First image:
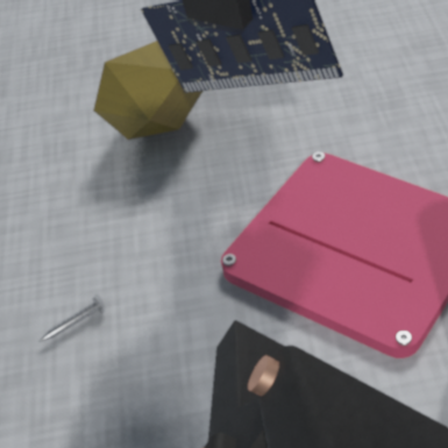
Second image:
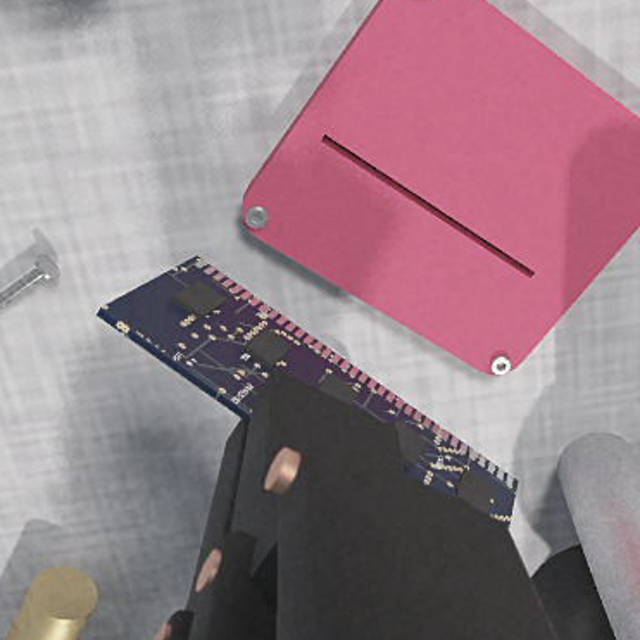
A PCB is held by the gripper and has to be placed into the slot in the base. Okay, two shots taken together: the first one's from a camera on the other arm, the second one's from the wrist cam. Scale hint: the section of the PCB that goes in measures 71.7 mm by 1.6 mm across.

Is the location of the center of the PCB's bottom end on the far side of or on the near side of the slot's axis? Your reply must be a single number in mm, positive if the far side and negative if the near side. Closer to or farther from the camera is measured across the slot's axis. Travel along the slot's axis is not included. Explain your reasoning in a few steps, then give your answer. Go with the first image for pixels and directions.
The first image: leading end at (258, 84), slot at (337, 250)
The second image: leading end at (354, 370), slot at (432, 209)
Let g be the gap along the axis, d the offset away from the first image's camera, and s the offset to the right in the first image
s ≈ -24.7 mm
In the first image it looks 59.7 mm out along the axis: 0.66 g + 0.75 d + 0.04 s = 59.7
In the second image it looks 23.8 mm out along the axis: 0.4 g - 0.88 d + 0.27 s = 23.8
Solving: g = 86.6 mm, d = 4.7 mm
Answer: 4.7

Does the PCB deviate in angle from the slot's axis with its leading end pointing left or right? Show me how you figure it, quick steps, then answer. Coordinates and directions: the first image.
Leading end at (258, 84)
20 mm back along its center line: (234, 33)
If it were straight, that would be at (251, 34)
The difference has a component of 17.5 px left
At about 2.99 px/mm, that's 17.5 / 2.99 = 5.9 mm
Its back end leans asin(5.9 / 20) = 17° that way, so its leading end points right
Answer: right

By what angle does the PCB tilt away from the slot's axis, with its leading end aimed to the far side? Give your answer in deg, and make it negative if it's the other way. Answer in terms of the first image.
-12

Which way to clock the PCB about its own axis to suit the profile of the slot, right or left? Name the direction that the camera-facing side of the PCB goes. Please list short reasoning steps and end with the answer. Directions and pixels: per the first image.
Across its leading end, its midline runs from (188, 91) to (339, 77)
Matched to the slot, that would run from (192, 87) to (335, 81)
So it's rolled about 4° right
Answer: left

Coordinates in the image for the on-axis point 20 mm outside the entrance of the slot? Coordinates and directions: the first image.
(336, 218)

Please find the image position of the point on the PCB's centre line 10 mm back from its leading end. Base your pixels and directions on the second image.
(339, 390)

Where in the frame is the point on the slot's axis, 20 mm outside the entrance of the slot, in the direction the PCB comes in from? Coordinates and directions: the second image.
(441, 239)

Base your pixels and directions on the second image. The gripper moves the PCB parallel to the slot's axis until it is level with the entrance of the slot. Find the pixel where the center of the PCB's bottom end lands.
(341, 196)

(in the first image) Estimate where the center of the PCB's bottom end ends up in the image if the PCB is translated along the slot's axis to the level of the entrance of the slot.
(281, 248)

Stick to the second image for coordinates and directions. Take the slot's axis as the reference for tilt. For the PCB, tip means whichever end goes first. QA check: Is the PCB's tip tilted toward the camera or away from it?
The tip is tilted 15° away from the camera.
